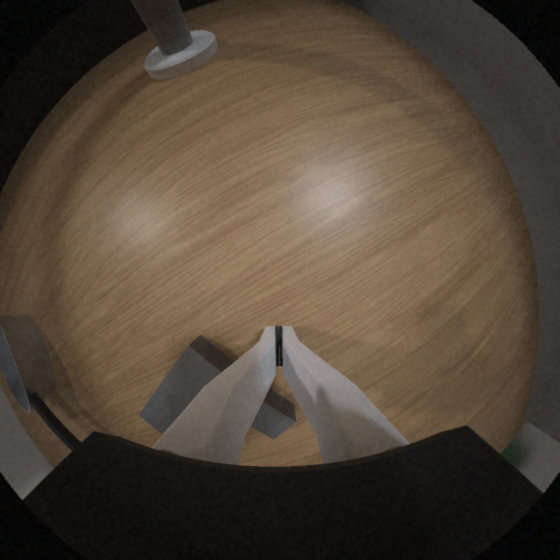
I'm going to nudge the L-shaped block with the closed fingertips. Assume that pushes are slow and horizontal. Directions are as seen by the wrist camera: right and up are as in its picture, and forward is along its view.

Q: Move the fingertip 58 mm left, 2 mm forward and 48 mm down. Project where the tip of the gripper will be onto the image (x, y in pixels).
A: (203, 395)

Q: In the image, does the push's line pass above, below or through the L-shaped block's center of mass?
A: Through it

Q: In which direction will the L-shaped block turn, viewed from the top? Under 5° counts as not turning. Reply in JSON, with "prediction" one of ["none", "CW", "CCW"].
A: {"prediction": "none"}
